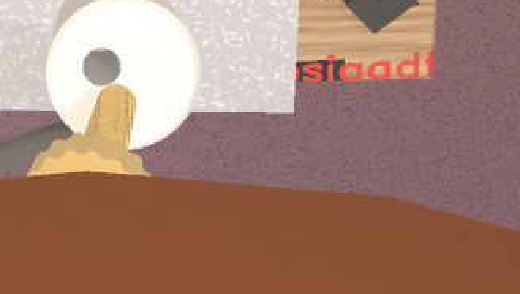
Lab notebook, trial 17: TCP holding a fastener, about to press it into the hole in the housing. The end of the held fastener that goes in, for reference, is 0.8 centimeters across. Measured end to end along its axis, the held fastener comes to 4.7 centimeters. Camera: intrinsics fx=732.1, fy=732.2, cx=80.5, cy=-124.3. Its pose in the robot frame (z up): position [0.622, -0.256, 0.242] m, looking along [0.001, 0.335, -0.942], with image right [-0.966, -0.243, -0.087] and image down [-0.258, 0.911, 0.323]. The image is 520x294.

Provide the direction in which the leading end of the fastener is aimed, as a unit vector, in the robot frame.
[-0.13, 0.27, -0.95]
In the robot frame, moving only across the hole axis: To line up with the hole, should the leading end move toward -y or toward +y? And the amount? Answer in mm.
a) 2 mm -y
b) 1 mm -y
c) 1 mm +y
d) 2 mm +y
a
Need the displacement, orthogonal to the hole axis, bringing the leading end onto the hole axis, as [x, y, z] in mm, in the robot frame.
[3.1, -1.6, -0.5]
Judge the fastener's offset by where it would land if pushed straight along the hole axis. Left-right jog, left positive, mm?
2 mm
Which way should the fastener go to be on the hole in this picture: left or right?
left
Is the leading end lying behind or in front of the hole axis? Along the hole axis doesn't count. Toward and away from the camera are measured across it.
Behind
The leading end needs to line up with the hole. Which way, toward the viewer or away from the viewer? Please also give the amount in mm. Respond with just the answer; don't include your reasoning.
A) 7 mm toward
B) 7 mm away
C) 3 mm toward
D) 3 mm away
C
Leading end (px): [116, 102]
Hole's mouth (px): [101, 66]
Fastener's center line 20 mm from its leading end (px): [105, 141]
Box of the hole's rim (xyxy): [82, 47, 120, 85]
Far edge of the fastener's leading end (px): [118, 121]
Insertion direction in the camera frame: [0.01, -0.02, 1.00]
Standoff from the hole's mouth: 17 mm
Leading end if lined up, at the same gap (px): [103, 90]
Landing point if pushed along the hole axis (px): [113, 77]
